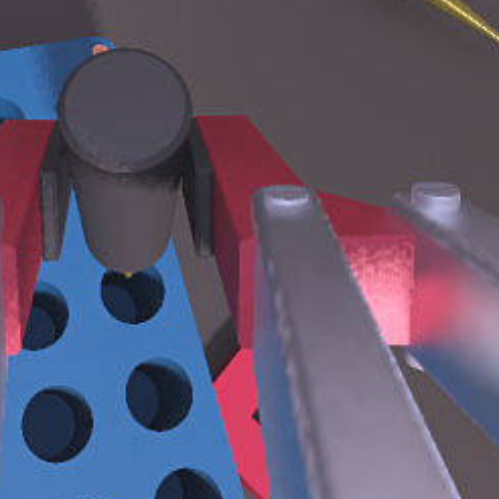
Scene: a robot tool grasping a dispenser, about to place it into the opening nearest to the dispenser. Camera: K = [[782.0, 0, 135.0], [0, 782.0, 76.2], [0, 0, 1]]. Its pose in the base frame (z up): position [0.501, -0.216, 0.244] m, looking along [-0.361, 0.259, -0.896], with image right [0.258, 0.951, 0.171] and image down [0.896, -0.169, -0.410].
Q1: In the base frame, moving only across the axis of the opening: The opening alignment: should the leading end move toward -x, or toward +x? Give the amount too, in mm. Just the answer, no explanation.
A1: 3.8 mm +x
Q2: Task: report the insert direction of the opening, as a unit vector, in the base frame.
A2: [0.00, 0.00, -1.00]
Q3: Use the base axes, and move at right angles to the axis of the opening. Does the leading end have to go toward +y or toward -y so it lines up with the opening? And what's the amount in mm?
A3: 0.7 mm +y
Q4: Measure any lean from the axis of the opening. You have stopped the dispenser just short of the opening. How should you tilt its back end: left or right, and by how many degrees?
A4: Right, 10°
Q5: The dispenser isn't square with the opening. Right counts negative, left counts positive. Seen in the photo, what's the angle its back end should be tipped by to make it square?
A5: -10°
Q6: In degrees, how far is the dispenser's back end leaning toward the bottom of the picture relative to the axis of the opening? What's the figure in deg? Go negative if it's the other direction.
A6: -1
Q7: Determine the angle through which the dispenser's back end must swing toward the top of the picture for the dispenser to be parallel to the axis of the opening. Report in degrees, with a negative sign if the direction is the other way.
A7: -1
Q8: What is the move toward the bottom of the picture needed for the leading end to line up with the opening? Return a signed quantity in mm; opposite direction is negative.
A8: 3.5
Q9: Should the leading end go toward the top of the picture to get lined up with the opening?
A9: No
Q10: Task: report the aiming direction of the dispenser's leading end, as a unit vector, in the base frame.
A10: [0.06, 0.16, -0.99]
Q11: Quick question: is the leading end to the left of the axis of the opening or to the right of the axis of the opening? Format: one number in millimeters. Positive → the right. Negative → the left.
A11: -1.7
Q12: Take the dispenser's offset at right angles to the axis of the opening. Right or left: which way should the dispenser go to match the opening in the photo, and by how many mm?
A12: Right, 1.7 mm
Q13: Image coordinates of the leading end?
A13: (128, 272)
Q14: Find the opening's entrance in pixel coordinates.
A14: (132, 290)
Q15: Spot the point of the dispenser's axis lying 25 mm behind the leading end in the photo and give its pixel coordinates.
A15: (127, 249)
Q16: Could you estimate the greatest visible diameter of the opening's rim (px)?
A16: 68
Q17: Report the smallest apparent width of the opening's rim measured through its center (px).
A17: 64
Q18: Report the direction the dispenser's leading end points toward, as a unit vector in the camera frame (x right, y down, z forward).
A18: [0.00, 0.43, 0.90]
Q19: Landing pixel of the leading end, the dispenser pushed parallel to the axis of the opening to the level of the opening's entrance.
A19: (126, 275)
